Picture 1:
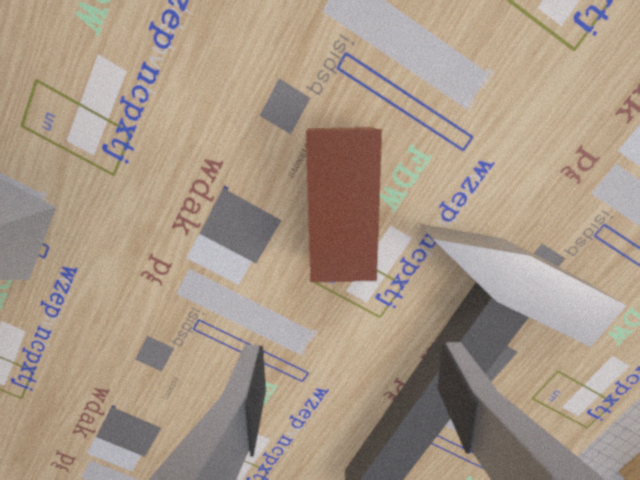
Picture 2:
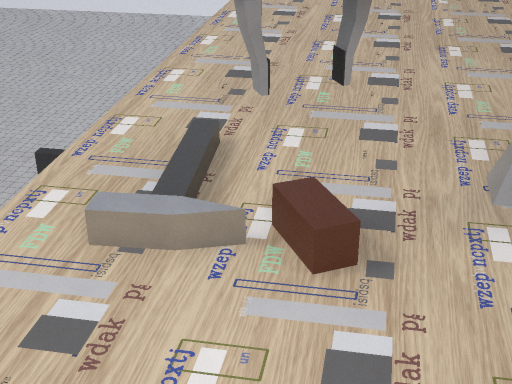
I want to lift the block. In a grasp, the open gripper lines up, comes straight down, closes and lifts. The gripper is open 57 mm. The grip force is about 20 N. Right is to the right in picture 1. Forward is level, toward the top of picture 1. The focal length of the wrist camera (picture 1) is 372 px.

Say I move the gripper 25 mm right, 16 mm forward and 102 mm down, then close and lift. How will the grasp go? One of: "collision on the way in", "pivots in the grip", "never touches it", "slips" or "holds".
collision on the way in
